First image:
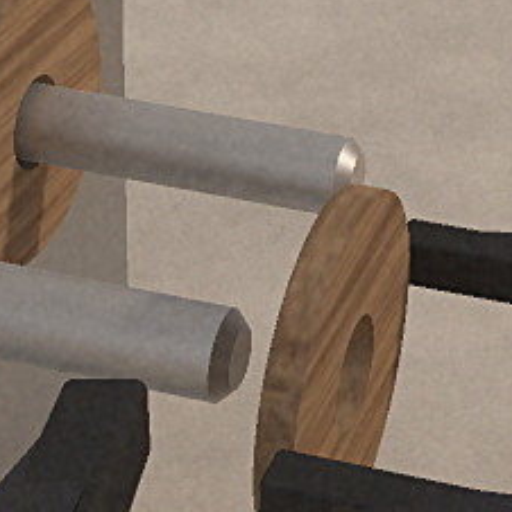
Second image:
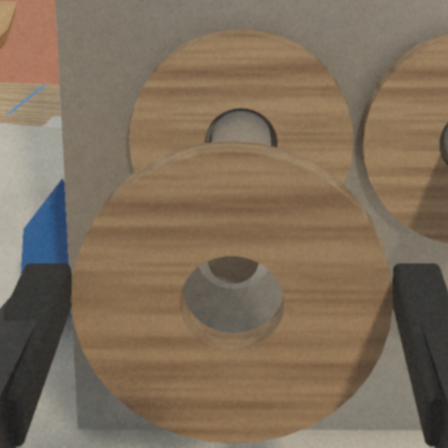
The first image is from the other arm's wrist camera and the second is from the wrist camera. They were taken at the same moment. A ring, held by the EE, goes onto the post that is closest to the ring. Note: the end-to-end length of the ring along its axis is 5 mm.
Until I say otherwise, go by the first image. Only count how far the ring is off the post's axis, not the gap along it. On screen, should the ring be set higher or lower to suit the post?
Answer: lower

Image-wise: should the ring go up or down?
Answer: Down

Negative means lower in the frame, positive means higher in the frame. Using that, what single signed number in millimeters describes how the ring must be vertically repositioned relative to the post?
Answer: -0.8 mm
